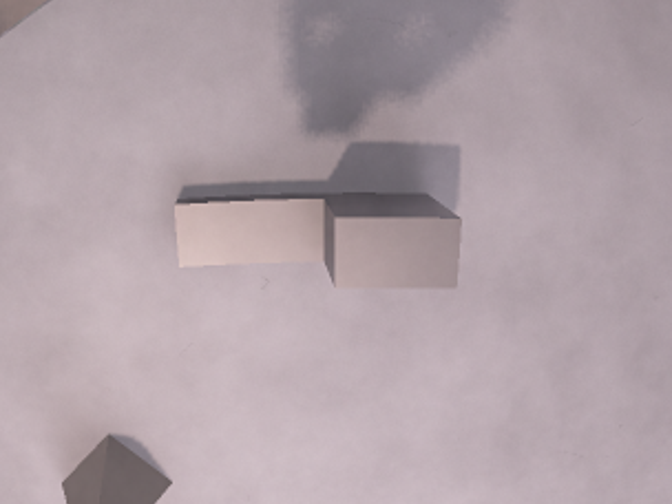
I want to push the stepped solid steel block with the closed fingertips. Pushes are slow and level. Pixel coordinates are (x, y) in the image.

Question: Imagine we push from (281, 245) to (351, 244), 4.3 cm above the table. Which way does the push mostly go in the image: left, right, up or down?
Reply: right

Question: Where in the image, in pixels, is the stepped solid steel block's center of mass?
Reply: (349, 234)

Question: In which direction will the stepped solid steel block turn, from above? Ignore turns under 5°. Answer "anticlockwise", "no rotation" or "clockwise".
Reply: no rotation
